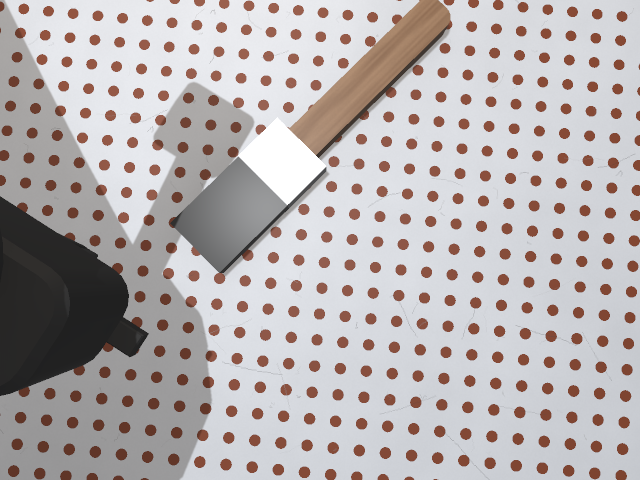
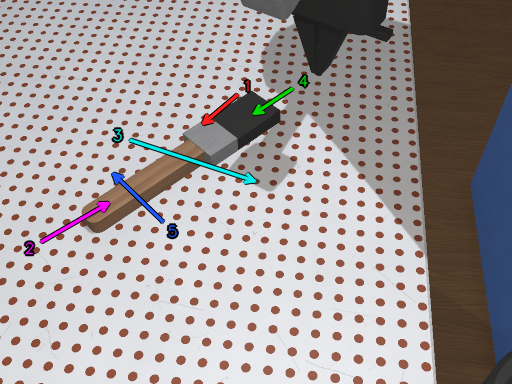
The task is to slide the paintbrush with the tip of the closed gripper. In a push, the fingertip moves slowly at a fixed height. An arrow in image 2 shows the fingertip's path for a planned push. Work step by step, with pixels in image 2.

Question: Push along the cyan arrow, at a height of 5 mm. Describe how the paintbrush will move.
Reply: Center of mass: [195, 152]
Path: [130, 140] to [254, 180]
Looking along the push, its line passes 7 mm right of the center of mass.
Pushing on the right turns it counterclockwise.
Answer: It slides, and turns counterclockwise by about 45° (seen from above).
